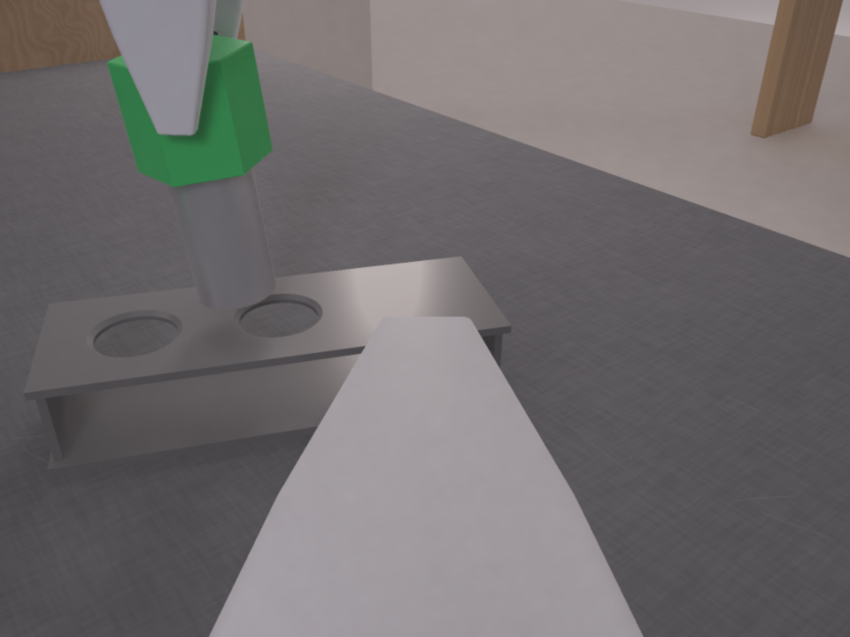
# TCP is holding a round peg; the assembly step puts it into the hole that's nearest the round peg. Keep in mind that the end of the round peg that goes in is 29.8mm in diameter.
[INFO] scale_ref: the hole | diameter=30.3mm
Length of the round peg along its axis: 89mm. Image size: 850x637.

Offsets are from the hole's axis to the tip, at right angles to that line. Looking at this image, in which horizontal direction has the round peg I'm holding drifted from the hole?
To the left.
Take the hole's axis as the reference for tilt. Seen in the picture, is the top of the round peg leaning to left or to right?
left
